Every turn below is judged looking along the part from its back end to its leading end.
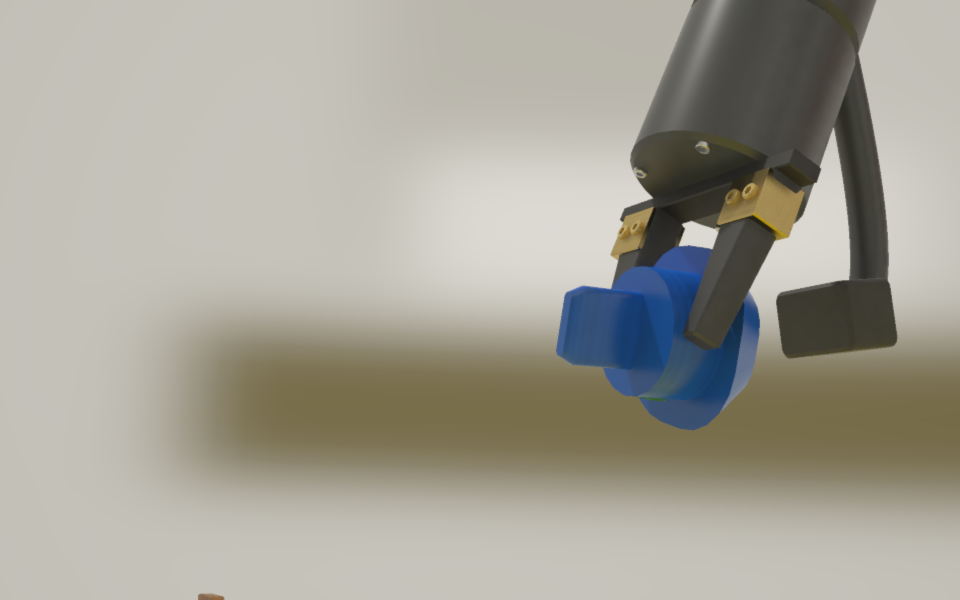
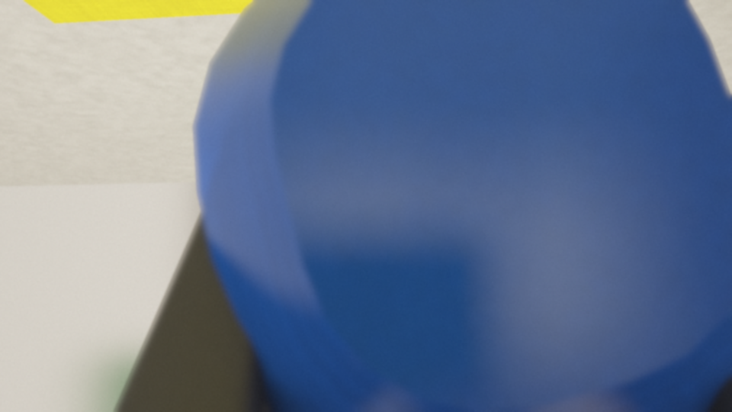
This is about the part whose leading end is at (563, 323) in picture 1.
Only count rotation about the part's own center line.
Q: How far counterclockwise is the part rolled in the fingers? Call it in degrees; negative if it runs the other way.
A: 15
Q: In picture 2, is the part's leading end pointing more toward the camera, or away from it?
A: Away
